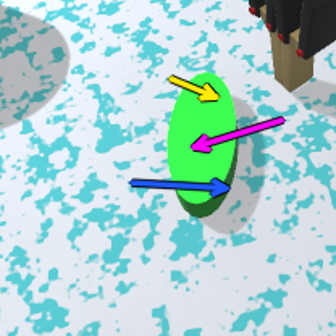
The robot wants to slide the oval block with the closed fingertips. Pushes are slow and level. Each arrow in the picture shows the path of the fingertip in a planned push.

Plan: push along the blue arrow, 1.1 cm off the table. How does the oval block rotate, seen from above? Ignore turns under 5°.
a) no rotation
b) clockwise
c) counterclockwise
c
